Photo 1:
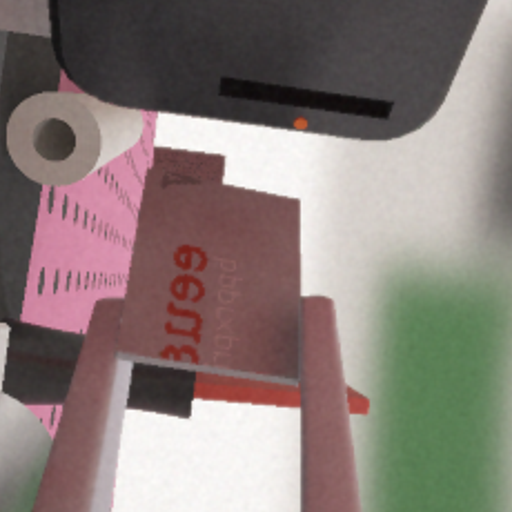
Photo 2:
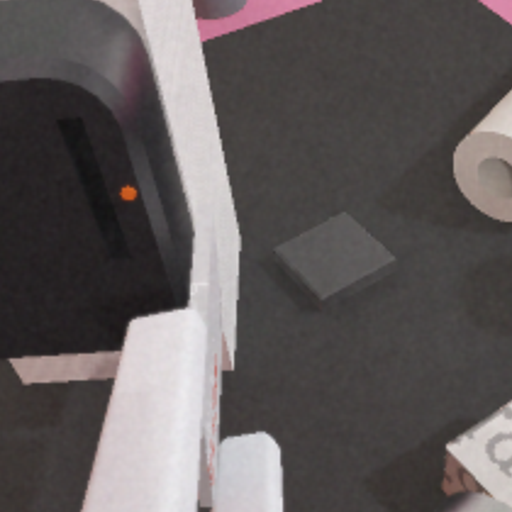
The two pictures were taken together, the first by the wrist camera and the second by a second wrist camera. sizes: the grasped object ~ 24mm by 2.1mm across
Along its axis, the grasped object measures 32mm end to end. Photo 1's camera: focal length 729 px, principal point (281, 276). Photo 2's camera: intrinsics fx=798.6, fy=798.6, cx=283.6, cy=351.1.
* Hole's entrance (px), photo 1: (306, 98)
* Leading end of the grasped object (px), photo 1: (224, 187)
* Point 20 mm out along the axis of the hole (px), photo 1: (308, 199)
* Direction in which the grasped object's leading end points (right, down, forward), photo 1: [0.01, -0.80, 0.60]
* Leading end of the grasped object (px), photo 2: (211, 266)
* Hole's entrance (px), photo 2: (97, 195)
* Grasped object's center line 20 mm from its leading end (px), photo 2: (204, 378)
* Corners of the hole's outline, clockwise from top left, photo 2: (55, 119), (81, 117), (132, 258), (110, 260)
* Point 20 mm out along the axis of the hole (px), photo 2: (73, 302)
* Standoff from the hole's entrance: 5 mm
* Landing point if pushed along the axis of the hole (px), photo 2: (213, 240)
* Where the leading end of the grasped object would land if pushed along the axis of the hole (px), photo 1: (226, 162)
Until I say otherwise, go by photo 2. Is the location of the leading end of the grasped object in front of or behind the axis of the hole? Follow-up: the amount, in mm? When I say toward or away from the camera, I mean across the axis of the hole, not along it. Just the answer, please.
5 mm behind
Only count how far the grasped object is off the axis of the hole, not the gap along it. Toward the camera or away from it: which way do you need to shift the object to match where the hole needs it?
Toward
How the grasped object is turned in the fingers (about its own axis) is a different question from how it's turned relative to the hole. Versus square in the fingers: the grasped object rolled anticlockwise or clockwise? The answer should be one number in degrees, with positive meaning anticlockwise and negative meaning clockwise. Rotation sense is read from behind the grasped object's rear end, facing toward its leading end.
-18
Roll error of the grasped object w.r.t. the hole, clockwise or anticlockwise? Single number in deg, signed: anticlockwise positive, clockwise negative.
-6
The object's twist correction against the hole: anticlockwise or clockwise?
The twist correction is anticlockwise.
